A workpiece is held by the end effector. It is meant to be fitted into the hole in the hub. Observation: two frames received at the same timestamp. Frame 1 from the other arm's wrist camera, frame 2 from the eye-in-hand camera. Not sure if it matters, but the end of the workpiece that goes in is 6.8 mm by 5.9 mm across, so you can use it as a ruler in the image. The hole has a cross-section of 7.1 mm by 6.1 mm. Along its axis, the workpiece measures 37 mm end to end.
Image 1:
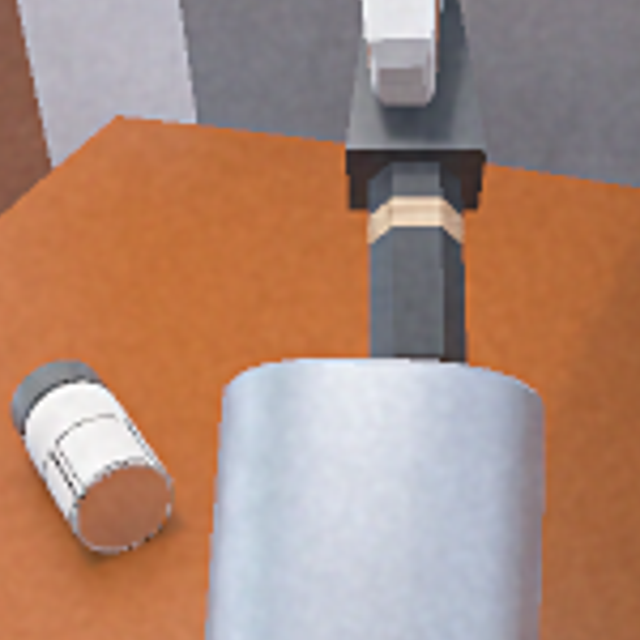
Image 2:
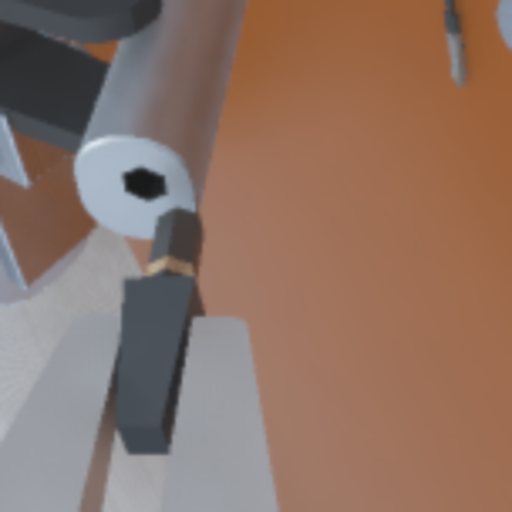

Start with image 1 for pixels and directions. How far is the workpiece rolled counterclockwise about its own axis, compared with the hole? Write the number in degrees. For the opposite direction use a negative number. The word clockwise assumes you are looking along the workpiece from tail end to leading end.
4

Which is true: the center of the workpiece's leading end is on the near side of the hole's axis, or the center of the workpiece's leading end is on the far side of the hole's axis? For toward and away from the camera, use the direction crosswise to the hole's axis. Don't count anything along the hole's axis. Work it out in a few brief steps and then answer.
Image 1: leading end at (418, 372), hole at (360, 404)
Image 2: leading end at (181, 223), hole at (144, 184)
Let g be the gap along the axis, d the offset away from image 1's camera, and s the offset to the right in image 1
s ≈ 3.8 mm
In image 1 it looks 2.5 mm out along the axis: 0.96 g - 0.27 d + 0.01 s = 2.5
In image 2 it looks 6.3 mm across the axis (right is positive): 0.91 d + 0.41 s = 6.3
Solving: g = 4.0 mm, d = 5.2 mm
Answer: far side

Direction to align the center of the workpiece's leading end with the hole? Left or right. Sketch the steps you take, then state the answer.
Leading end at (418, 372), hole at (360, 404)
Gap along the axis ≈ 4.0 mm
Pushed straight in, it lands at (415, 428)
Its miss has a component of 56.5 px right
Scale that way ≈ 15.04 px/mm
Offset = 56.5 / 15.04 = 3.8 mm
Answer: left

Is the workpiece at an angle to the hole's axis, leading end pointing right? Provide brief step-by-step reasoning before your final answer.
Leading end at (418, 372)
20 mm back along its center line: (413, 124)
If it were straight, that would be at (428, 116)
The difference has a component of 13.8 px left
At about 13.36 px/mm, that's 13.8 / 13.36 = 1.0 mm
Its tail end leans asin(1.0 / 20) = 3° that way, so its leading end points right
Answer: yes

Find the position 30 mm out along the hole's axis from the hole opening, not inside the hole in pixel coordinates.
(382, 9)

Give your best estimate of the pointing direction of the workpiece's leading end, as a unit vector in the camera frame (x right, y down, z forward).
[0.01, 0.95, -0.32]

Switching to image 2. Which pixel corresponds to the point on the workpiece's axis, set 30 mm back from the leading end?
(151, 394)

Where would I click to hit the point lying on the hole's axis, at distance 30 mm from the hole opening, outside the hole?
(95, 355)

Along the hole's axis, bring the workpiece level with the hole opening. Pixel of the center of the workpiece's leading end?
(186, 202)

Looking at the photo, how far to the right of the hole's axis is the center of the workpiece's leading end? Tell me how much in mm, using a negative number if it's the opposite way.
6.3

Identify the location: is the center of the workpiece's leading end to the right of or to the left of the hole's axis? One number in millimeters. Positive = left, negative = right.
-6.3
